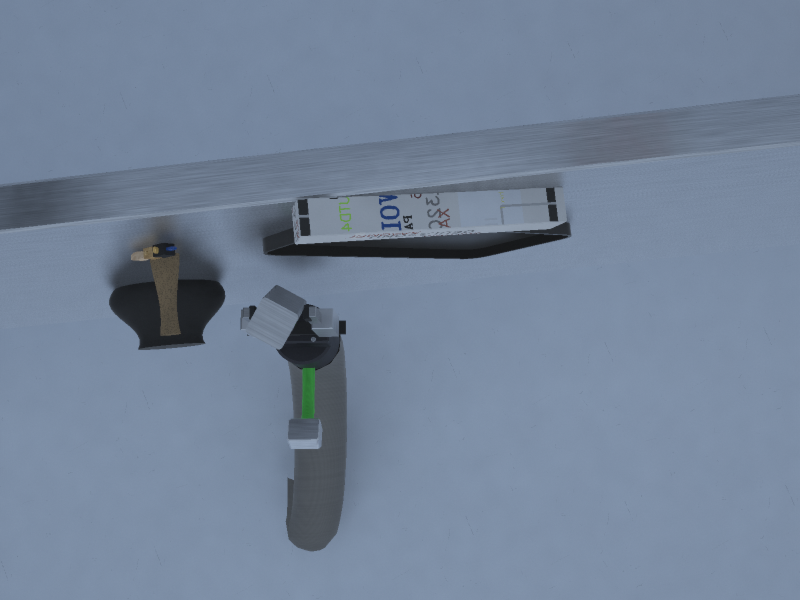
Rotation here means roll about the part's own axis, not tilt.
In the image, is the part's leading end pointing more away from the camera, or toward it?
Toward

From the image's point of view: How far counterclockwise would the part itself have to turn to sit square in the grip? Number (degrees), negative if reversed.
30

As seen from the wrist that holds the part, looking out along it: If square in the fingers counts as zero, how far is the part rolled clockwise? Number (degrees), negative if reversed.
-30

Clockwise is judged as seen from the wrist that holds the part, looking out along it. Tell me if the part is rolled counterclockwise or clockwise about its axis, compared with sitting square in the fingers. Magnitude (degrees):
Counterclockwise, 30 deg

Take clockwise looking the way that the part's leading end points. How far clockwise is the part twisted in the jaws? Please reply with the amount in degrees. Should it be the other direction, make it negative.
-30
